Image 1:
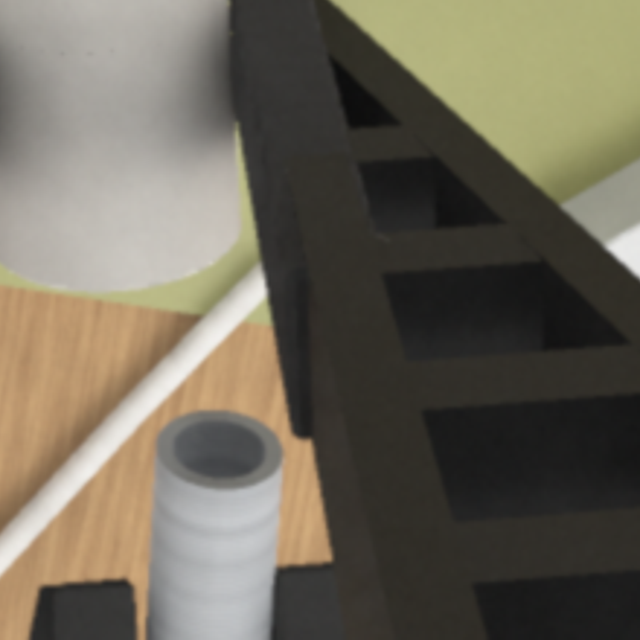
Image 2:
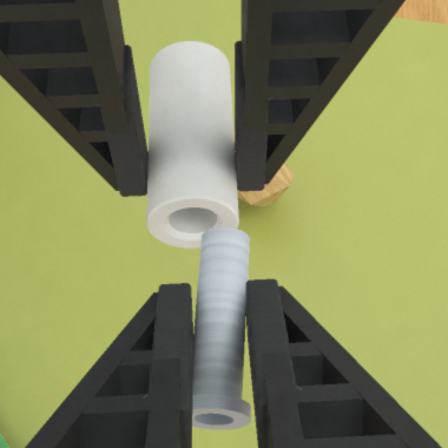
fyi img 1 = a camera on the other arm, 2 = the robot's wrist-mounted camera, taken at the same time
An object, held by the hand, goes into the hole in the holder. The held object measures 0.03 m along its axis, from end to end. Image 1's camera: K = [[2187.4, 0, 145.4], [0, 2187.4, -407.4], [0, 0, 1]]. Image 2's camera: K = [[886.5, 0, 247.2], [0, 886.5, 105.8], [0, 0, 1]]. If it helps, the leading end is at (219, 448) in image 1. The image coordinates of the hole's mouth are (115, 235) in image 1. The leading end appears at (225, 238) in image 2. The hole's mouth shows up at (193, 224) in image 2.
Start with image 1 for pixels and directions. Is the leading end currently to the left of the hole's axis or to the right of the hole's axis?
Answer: right

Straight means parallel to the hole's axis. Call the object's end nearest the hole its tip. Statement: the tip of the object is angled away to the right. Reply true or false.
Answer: true

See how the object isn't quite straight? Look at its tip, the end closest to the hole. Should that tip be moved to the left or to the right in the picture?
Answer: Left

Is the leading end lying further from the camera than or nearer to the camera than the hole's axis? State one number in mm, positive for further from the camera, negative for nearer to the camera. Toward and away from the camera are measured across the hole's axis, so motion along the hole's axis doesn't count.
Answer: -10.0

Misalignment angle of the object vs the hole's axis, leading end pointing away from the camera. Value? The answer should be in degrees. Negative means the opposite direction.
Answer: -6.0

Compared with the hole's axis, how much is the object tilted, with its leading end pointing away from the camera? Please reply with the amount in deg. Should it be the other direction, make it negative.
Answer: -6.0
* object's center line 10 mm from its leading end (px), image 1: (210, 584)
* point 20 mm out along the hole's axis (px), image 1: (132, 513)
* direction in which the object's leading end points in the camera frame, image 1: [0.05, -0.97, -0.25]
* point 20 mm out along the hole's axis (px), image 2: (195, 324)
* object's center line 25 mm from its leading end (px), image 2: (215, 388)
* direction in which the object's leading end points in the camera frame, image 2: [0.04, -0.82, 0.58]
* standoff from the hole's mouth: 9.9 mm
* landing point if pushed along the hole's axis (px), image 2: (223, 190)
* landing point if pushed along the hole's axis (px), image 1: (210, 300)

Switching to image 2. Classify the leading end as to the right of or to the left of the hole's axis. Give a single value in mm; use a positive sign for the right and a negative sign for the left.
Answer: +5.6
